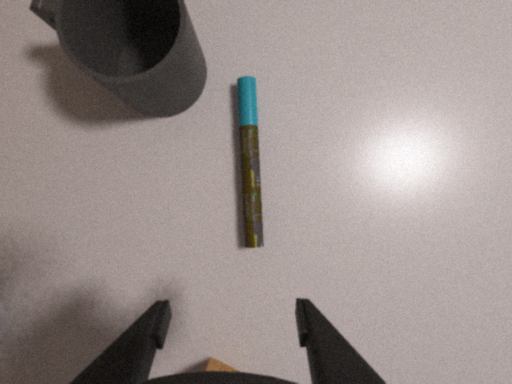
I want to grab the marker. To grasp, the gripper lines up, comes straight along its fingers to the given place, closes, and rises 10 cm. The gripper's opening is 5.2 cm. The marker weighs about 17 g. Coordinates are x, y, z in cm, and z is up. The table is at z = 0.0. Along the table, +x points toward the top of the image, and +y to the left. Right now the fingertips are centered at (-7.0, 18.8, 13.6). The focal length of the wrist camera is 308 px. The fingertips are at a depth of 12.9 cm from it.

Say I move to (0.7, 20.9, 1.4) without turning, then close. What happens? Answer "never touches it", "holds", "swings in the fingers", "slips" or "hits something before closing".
hits something before closing

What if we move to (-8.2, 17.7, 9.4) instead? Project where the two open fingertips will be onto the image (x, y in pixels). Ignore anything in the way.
(210, 301) and (304, 300)

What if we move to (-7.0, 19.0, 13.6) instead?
(165, 307) and (289, 305)

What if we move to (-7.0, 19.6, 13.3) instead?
(152, 304) and (274, 302)

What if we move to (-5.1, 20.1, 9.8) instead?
(166, 247) and (261, 246)

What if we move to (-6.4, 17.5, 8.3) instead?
(217, 265) and (305, 263)

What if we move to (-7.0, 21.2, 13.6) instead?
(111, 307) and (236, 305)

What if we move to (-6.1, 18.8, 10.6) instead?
(186, 268) and (287, 267)
